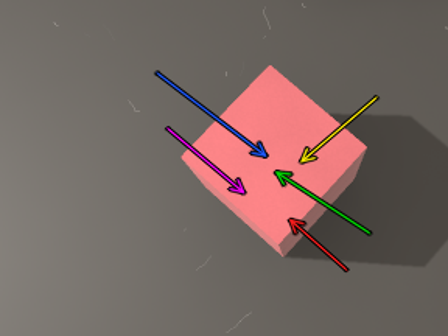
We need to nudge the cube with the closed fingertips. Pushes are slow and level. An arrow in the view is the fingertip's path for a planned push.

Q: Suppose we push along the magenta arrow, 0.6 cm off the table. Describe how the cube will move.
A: It slides, and turns counterclockwise by about 35° (seen from above).
